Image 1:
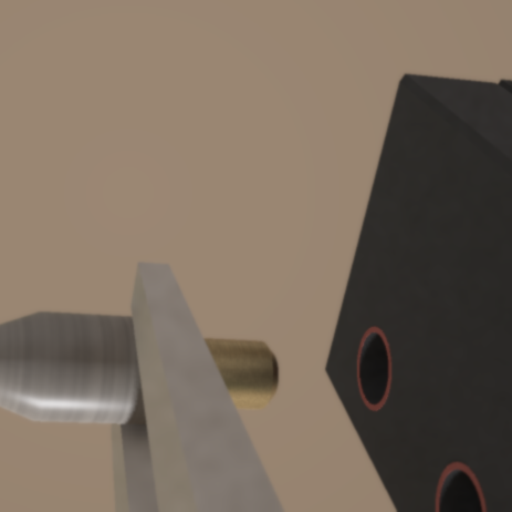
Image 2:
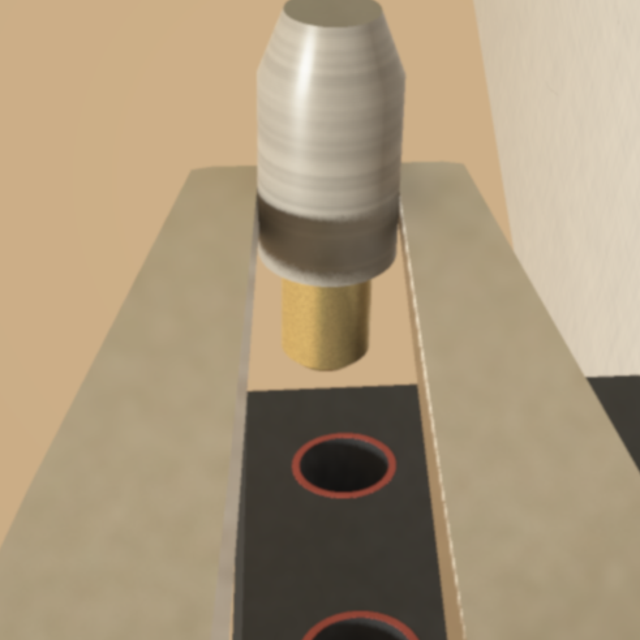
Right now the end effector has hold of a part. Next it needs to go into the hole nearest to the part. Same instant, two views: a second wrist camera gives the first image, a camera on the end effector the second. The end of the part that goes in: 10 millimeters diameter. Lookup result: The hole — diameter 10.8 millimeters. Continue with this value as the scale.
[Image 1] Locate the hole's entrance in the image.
(373, 368)
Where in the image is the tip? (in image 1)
(269, 375)
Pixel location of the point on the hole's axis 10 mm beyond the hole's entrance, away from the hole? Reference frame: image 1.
(310, 365)
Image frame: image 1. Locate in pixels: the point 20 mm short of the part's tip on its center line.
(139, 369)
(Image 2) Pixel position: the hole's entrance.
(344, 464)
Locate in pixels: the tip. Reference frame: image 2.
(325, 353)
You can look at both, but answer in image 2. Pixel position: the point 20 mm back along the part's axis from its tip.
(328, 200)
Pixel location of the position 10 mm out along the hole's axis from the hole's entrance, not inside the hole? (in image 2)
(342, 394)
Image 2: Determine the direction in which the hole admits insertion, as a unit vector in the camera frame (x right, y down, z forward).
[0.02, 0.91, 0.42]
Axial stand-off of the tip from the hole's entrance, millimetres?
16.0 mm
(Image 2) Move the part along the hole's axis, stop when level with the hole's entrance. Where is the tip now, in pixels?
(328, 467)
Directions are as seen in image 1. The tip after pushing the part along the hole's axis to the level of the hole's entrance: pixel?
(371, 380)
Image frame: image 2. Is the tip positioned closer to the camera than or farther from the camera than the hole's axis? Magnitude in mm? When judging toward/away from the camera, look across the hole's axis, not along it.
0.4 mm closer
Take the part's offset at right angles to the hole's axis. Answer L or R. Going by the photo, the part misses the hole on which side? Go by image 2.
L
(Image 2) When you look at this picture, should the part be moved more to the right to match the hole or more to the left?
right
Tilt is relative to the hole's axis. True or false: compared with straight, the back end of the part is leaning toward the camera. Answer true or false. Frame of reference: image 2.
true
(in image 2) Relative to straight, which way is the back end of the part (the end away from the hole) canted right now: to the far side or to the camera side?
Camera side
